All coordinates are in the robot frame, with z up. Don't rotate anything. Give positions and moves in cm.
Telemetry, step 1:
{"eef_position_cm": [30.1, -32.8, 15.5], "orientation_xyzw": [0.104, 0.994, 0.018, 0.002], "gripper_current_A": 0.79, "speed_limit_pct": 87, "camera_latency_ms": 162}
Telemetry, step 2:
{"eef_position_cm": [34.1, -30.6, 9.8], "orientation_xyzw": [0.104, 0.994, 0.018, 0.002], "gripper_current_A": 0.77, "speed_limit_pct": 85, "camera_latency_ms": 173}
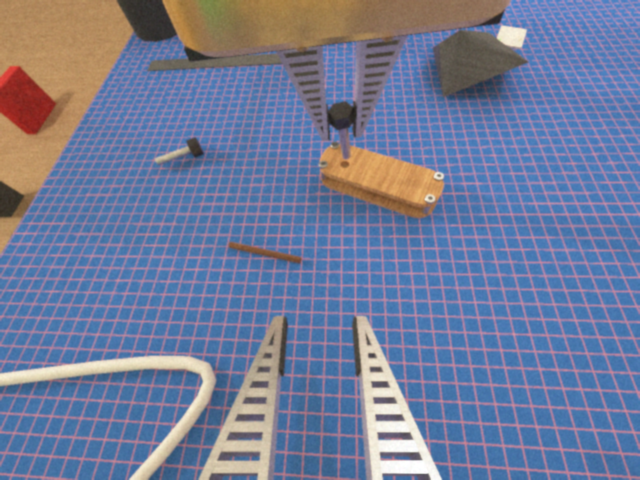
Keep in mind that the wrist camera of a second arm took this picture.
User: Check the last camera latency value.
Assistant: 173 ms
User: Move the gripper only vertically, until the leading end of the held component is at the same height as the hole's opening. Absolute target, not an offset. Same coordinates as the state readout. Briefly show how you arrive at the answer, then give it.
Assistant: Now at [34.1, -30.6, 9.8]
Move by [0.0, 0.0, -1.6]
x: 34.1 + 0.0 = 34.1
y: -30.6 + 0.0 = -30.6
z: 9.8 - 1.6 = 8.2
So: [34.1, -30.6, 8.2]
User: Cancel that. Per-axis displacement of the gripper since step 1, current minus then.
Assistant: [4.0, 2.2, -5.7]
